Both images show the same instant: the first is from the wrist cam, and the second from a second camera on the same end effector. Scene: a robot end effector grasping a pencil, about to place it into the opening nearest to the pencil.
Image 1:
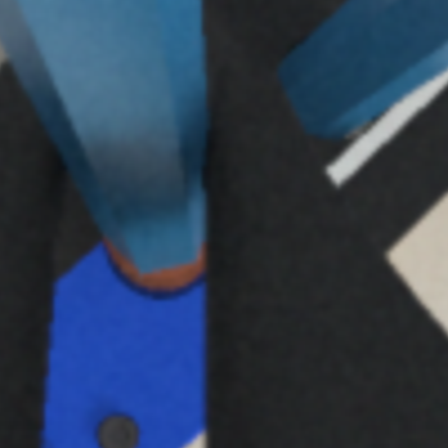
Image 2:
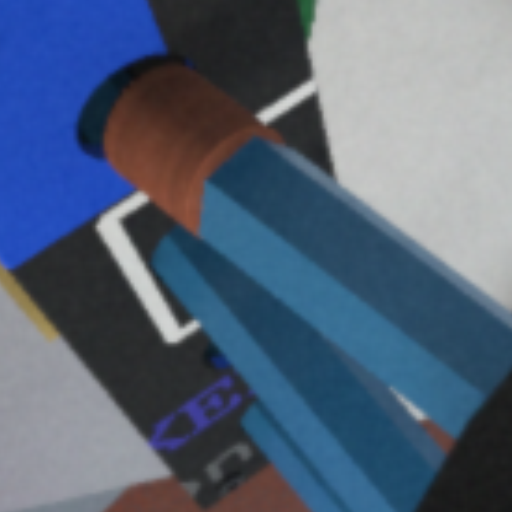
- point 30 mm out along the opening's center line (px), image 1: (227, 195)
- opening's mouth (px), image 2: (139, 108)
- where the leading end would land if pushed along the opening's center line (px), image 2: (141, 107)
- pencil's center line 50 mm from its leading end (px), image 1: (133, 135)
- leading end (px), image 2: (149, 117)
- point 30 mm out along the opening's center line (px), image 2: (362, 375)
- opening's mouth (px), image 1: (160, 241)

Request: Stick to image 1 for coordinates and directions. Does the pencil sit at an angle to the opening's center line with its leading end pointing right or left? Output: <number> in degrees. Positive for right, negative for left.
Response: +13
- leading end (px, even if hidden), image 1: (162, 238)

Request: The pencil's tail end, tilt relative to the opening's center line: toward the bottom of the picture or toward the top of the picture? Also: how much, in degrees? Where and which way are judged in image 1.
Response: up, 1°

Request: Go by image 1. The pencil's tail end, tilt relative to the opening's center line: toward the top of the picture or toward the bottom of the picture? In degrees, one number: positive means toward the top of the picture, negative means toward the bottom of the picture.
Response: +1

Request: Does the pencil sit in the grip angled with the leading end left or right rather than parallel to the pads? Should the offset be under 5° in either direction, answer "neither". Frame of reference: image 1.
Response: neither
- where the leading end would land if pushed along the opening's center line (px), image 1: (160, 239)
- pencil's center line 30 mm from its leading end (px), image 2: (413, 320)
